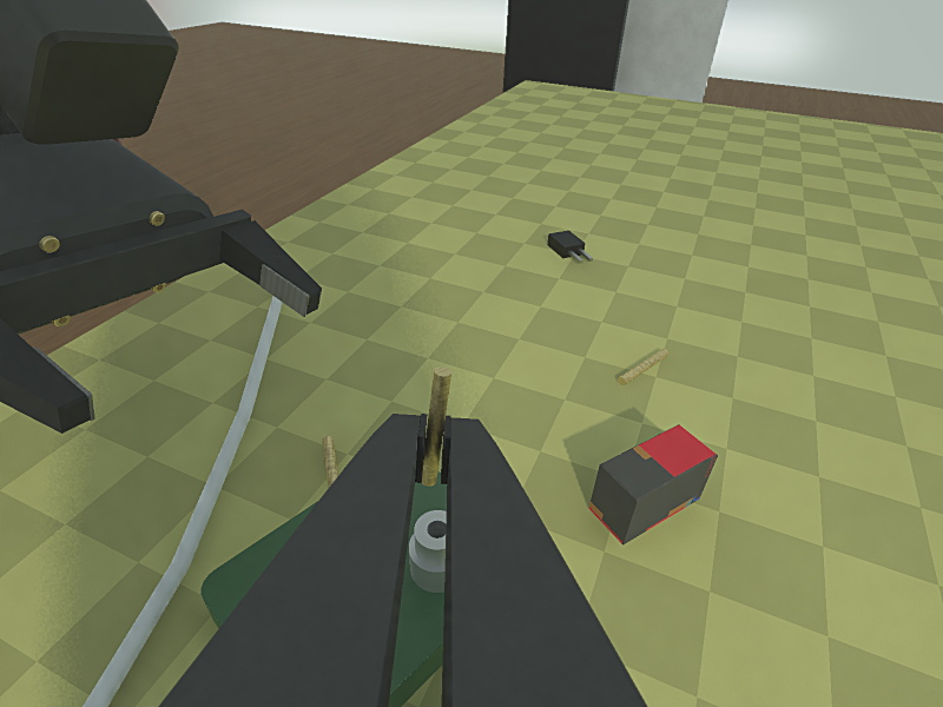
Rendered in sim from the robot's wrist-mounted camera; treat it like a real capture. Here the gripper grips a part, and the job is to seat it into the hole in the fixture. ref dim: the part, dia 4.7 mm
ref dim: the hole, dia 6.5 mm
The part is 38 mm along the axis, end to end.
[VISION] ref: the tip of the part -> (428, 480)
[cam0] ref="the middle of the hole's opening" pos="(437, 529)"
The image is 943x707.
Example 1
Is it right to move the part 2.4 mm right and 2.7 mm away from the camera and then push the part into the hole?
No. That move goes the wrong way. Swing the part's back end 7° left and 8° toward the camera, pivoting on its bottom. Move the part 2.4 mm right and 2.7 mm toward the camera. Then slide it straight in.
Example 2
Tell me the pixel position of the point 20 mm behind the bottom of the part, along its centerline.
(435, 426)
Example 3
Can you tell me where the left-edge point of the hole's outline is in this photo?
(426, 529)
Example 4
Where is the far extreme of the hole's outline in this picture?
(437, 520)
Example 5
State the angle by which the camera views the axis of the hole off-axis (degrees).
35°
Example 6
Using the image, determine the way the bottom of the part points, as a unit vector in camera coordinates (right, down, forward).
[-0.14, 0.86, 0.49]
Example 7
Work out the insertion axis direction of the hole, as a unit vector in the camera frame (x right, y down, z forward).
[-0.03, 0.79, 0.61]
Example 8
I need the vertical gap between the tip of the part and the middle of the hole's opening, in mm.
20.0 mm
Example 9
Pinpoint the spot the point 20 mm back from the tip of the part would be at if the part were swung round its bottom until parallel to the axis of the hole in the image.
(427, 432)
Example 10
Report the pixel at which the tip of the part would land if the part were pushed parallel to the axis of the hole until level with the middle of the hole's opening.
(429, 522)
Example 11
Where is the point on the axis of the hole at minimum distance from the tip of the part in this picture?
(436, 487)
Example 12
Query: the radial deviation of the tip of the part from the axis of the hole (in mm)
3.6 mm
